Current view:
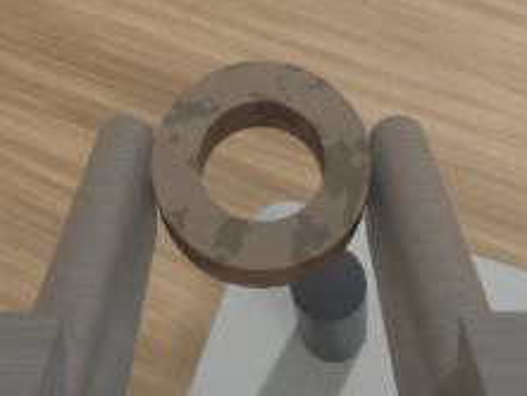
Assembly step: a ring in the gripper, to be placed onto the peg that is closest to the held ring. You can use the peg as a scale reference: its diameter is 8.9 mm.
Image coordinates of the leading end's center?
[261, 183]

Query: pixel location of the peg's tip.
[328, 282]

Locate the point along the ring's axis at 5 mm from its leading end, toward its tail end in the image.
[261, 161]

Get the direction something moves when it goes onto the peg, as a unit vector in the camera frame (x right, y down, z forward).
[0.09, 0.57, 0.82]

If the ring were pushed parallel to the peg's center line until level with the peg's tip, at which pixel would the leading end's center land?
[286, 284]

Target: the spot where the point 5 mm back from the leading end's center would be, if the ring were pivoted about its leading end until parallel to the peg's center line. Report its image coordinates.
[256, 160]

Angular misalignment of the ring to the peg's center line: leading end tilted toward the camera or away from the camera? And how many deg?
away, 1 degree

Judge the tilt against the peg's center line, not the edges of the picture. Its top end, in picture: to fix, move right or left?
left

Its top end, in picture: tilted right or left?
right
